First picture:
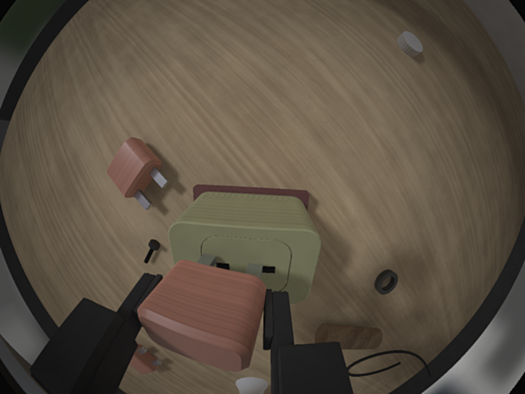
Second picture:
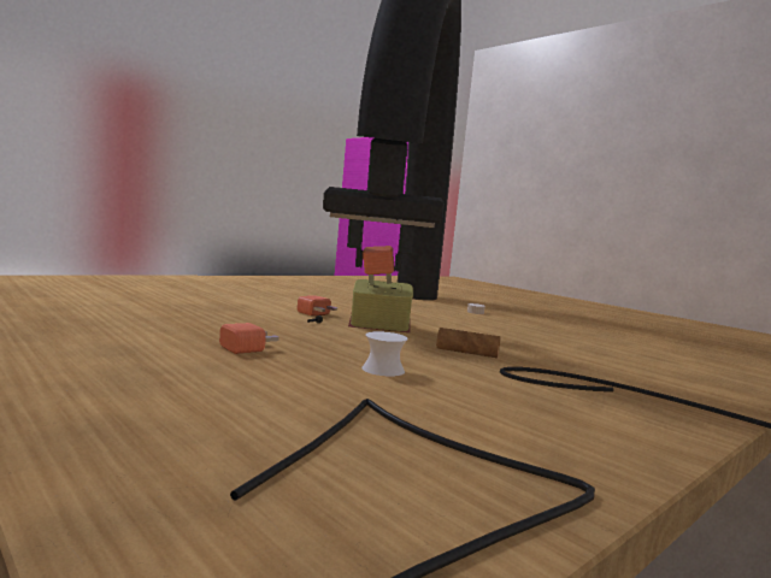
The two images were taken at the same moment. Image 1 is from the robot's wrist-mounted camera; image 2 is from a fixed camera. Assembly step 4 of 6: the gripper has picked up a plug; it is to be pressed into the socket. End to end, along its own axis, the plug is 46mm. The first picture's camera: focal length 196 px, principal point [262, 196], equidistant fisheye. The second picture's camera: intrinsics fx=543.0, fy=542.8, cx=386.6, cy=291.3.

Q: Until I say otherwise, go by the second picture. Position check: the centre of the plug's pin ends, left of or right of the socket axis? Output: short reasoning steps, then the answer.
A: Leading end at [380, 283], socket at [384, 287]
Gap along the axis ≈ 2.3 mm
Pushed straight in, it lands at [380, 285]
Its miss has a component of 4.7 px left
Scale that way ≈ 0.8 px/mm
Offset = 4.7 / 0.8 = 5.9 mm
Final answer: Left
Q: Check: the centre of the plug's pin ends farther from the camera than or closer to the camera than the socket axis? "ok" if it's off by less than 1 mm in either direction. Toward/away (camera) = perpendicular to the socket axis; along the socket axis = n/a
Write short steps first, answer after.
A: The second picture: leading end at [380, 283], socket at [384, 287]
The first picture: leading end at [232, 262], socket at [245, 268]
Let g be the gap along the axis, d the offset away from the second picture's camera, and s the offset to the right in the second picture
s ≈ -5.8 mm
In the second picture it looks 3.9 mm out along the axis: 0.94 g + 0.35 d = 3.9
In the first picture it looks -1.9 mm out along the axis: 0.64 g - 0.76 d - 0.08 s = -1.9
Solving: g = 2.3 mm, d = 5.0 mm
Final answer: Farther
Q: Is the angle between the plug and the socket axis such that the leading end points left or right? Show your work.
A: Leading end at [380, 283]
30 mm back along its center line: [378, 261]
If it were straight, that would be at [382, 261]
The difference has a component of 3.9 px left
At about 0.81 px/mm, that's 3.9 / 0.81 = 4.8 mm
Its back end leans asin(4.8 / 30) = 9° that way, so its leading end points right
Final answer: Right
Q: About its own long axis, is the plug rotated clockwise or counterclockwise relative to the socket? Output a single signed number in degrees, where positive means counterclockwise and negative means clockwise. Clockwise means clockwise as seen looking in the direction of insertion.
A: -1
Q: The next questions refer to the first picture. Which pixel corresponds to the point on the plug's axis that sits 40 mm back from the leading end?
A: [195, 333]
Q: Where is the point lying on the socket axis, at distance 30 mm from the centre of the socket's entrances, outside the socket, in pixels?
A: [238, 318]
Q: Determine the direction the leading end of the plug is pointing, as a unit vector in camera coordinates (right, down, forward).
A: [0.17, -0.31, 0.93]
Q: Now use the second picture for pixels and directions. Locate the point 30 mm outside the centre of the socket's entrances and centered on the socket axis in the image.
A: [387, 264]
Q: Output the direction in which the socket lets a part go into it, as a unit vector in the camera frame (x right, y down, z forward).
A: [-0.09, 0.93, 0.36]
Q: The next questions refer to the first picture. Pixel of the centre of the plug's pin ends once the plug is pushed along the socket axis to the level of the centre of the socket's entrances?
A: [232, 259]
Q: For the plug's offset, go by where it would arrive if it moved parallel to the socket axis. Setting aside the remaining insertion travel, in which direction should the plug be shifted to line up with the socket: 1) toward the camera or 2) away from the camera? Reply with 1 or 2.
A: 2
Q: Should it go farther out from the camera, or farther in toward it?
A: Farther out from the camera, 4.0 mm.
